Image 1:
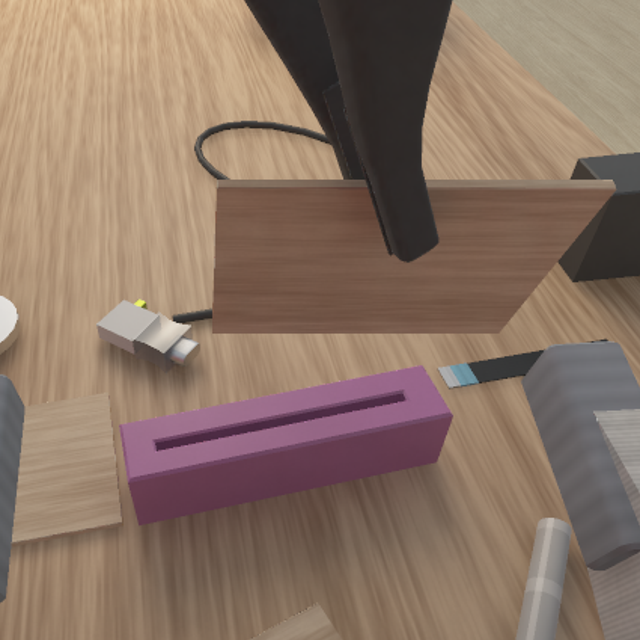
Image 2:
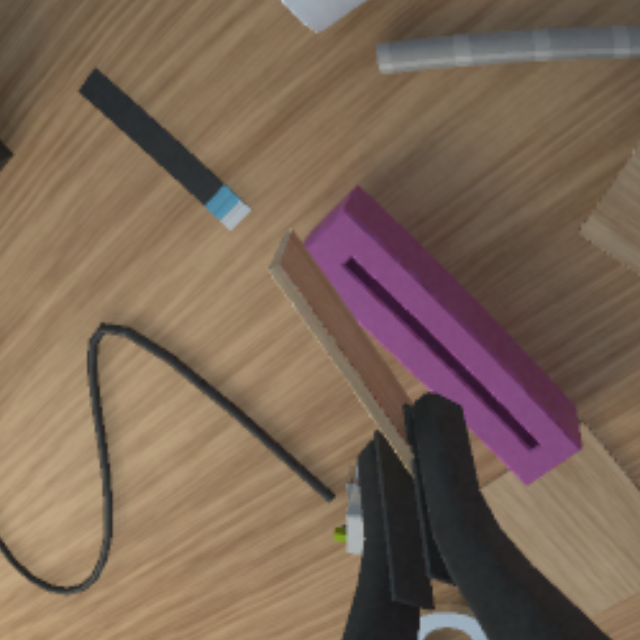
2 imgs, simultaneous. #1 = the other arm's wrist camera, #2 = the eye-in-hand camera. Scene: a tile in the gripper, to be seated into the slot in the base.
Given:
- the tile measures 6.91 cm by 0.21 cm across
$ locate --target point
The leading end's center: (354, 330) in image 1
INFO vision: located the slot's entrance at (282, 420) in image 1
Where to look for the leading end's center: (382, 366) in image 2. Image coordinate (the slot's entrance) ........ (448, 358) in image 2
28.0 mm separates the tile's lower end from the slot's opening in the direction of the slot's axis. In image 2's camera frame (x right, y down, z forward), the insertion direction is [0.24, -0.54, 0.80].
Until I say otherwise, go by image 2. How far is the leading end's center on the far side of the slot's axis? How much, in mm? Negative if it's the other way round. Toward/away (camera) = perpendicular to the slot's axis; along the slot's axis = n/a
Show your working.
Image 2: leading end at (382, 366), slot at (448, 358)
Image 1: leading end at (354, 330), slot at (282, 420)
Let g be the gap along the axis, d the offset away from image 2's camera, and s the offset to the right in image 2
s ≈ -14.5 mm
In image 2 it looks 3.2 mm out along the axis: 0.46 g + 0.89 d + 0.07 s = 3.2
In image 1 it looks 16.2 mm across the axis (right is positive): -0.82 d - 0.57 s = 16.2
Solving: g = 27.9 mm, d = -9.7 mm
Answer: -9.7
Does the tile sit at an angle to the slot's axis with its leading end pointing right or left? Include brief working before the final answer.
Leading end at (382, 366)
30 mm back along its center line: (395, 414)
If it were straight, that would be at (360, 444)
The difference has a component of 29.2 px right
At about 5.67 px/mm, that's 29.2 / 5.67 = 5.1 mm
Its back end leans asin(5.1 / 30) = 10° that way, so its leading end points left
Answer: left
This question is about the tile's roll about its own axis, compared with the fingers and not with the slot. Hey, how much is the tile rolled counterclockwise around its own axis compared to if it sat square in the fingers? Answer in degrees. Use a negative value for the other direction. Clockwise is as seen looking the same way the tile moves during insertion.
-18
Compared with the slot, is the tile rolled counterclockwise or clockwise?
clockwise
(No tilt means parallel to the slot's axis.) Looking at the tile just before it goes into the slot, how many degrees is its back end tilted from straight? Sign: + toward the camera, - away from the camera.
+14°
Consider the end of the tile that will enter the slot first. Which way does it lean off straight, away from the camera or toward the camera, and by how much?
Away from the camera, 14°
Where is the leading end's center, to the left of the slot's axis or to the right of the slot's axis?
left
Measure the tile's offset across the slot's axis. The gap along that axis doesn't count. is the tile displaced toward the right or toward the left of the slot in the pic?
toward the left
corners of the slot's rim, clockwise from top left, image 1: (155, 441), (402, 391), (406, 399), (157, 449)
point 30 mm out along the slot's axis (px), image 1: (286, 339)
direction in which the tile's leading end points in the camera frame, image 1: [0.00, 0.43, 0.90]
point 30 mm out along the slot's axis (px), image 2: (440, 422)
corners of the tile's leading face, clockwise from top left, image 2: (286, 237), (294, 231), (465, 483), (457, 488)
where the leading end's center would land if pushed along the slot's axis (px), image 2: (396, 313)
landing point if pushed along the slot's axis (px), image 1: (342, 405)
